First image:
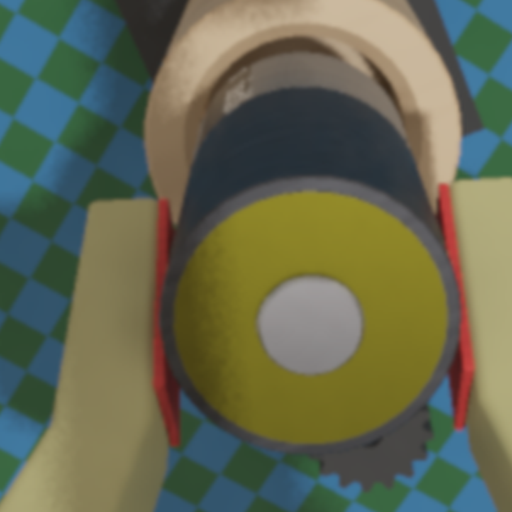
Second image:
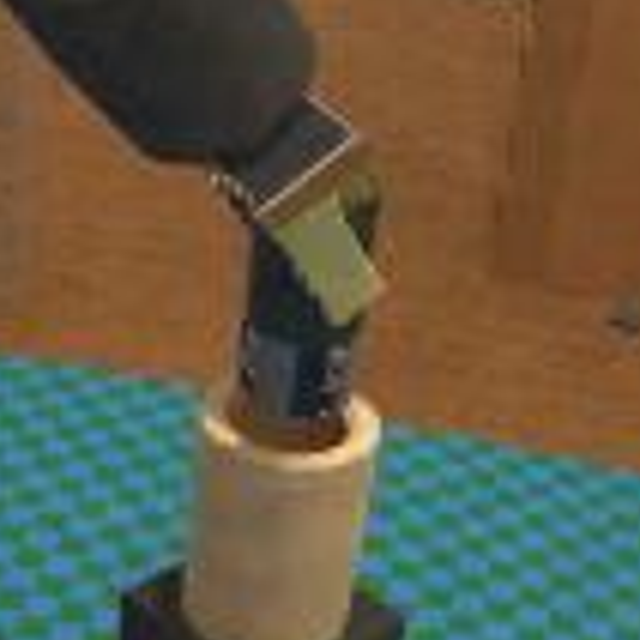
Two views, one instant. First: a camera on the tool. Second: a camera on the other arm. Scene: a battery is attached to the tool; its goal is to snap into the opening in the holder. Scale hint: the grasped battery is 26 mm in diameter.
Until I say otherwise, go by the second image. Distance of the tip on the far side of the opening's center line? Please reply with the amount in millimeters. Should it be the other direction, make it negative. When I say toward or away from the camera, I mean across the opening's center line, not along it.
0.4
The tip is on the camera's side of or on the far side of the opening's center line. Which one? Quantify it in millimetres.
0.4 mm to the far side
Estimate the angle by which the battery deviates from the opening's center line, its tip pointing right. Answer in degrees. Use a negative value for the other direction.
0
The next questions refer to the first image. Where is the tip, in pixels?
(301, 154)
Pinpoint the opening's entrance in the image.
(303, 140)
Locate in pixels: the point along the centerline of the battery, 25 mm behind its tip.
(305, 222)
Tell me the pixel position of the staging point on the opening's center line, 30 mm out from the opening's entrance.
(308, 218)
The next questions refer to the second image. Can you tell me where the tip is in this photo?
(294, 387)
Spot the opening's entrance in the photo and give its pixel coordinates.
(290, 415)
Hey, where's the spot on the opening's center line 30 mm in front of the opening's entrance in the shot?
(305, 296)
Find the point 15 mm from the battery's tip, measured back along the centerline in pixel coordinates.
(301, 328)
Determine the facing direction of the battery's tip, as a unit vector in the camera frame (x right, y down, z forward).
[-0.02, 0.81, 0.59]
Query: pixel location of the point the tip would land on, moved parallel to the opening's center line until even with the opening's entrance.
(291, 414)
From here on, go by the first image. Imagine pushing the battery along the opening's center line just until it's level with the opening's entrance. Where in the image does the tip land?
(300, 139)
